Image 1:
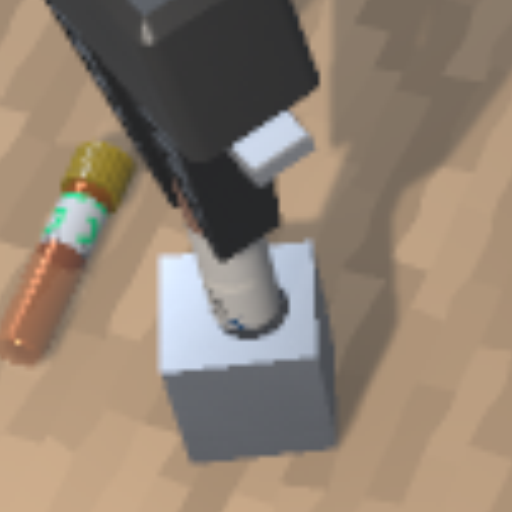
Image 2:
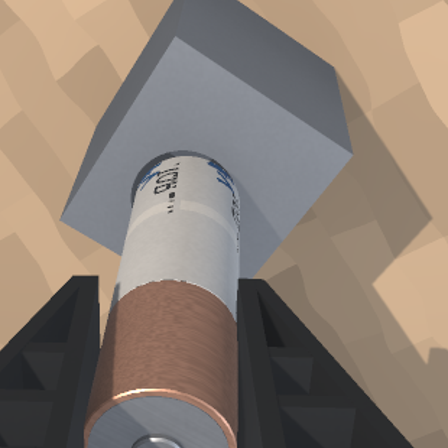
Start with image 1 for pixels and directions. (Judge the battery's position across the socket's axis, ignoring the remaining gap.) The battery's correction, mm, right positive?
1 mm

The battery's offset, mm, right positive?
-1 mm

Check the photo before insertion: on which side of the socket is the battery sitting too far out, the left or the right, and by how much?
The left, 1 mm
